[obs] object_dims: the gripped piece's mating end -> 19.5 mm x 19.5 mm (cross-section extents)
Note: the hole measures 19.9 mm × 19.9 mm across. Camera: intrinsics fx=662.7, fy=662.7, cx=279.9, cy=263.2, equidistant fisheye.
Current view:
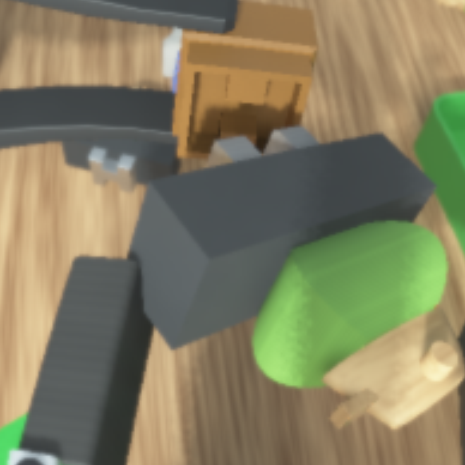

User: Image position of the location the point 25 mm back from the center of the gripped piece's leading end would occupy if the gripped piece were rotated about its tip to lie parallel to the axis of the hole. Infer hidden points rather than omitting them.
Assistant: (242, 288)

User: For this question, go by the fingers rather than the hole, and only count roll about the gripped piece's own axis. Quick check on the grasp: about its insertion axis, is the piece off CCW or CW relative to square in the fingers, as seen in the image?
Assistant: CW

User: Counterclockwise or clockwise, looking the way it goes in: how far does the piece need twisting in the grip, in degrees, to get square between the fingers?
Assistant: counterclockwise, 26 degrees

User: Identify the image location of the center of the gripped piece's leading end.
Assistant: (241, 173)

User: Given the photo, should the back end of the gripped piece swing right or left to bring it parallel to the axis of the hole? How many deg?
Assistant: 34° left

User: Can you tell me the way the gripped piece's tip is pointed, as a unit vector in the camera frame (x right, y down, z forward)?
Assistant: [-0.59, -0.71, 0.38]

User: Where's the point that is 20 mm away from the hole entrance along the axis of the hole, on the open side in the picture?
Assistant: (241, 192)

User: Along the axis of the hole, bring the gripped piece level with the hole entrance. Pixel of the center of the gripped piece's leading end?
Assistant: (240, 118)

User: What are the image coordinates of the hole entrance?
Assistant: (241, 118)

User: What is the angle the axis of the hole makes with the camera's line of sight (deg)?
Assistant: 39

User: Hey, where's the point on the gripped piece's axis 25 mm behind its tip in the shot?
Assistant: (329, 274)

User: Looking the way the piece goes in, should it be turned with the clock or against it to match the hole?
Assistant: Against it

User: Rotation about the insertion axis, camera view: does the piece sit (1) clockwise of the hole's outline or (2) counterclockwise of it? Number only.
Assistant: 1

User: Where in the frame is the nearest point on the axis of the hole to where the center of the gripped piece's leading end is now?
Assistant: (241, 173)

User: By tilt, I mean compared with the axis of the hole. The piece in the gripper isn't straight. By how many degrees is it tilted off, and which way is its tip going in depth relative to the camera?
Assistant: 8°, tip toward the camera

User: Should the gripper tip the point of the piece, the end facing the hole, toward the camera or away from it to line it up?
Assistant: Away from it
